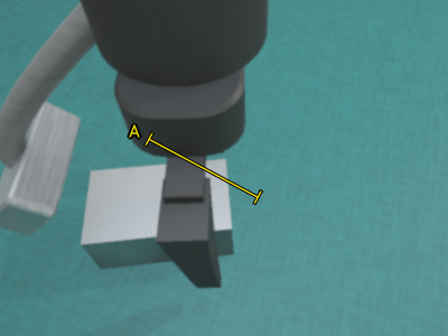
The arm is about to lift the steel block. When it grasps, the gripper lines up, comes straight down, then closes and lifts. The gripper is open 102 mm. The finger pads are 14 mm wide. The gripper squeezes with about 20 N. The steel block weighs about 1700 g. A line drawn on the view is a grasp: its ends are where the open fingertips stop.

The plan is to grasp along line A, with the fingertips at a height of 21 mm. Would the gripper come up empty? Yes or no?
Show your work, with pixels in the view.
Open fingertips: (148, 139) and (257, 197)
Way in: clear.
The fingers overlap it by 20 mm from their tips.
They meet a corner or a slope.
That's too steep for friction to hold.
Answer: Yes
